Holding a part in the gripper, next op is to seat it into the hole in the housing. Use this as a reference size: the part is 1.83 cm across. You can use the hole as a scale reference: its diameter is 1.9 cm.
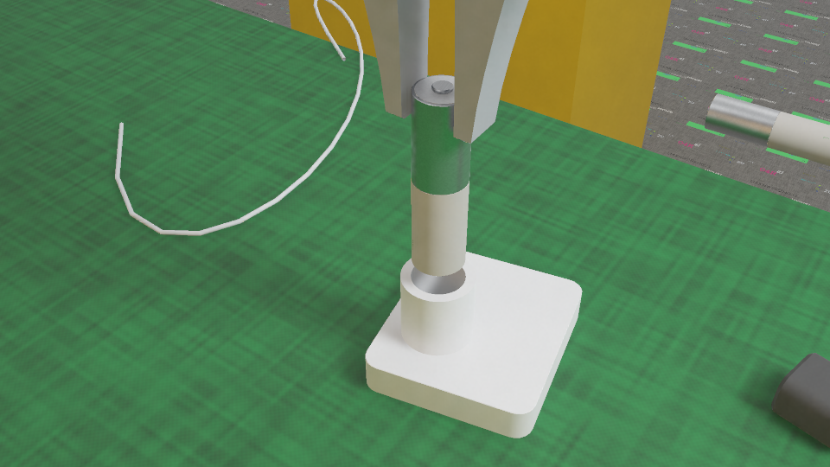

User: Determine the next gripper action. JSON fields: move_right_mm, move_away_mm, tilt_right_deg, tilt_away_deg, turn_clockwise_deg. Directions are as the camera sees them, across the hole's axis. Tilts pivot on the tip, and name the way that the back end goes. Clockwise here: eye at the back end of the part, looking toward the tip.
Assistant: {"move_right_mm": 0.1, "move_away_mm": 0.2, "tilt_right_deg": 0, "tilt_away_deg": 0, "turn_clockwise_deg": 0}
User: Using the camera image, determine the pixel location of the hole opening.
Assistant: (438, 275)
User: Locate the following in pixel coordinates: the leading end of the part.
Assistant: (438, 259)
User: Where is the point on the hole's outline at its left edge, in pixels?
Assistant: (410, 275)
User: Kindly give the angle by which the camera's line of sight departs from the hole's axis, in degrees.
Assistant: 48 degrees
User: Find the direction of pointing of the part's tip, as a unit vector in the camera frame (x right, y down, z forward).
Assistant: [0.00, 0.77, 0.64]
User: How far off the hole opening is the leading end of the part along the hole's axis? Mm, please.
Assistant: 8 mm
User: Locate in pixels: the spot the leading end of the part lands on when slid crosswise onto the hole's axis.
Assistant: (438, 258)
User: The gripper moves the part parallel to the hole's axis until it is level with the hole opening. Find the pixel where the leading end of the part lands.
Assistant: (437, 276)
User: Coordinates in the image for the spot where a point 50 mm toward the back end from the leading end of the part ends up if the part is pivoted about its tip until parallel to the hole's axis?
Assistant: (441, 133)
